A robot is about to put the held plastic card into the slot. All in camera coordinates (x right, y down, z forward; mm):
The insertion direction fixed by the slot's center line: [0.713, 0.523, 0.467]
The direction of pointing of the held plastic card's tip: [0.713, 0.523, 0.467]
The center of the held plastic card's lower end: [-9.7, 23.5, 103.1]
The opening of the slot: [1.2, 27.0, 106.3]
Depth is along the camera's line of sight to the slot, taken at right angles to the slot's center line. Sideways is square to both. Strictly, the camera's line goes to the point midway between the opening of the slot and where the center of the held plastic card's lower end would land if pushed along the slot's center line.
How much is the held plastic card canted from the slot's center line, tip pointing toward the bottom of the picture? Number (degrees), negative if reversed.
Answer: 0

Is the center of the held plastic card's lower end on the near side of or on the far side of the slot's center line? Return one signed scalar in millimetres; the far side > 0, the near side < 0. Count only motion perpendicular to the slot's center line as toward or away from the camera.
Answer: 3

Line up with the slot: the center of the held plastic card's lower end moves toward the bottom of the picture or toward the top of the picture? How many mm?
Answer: 3 mm up
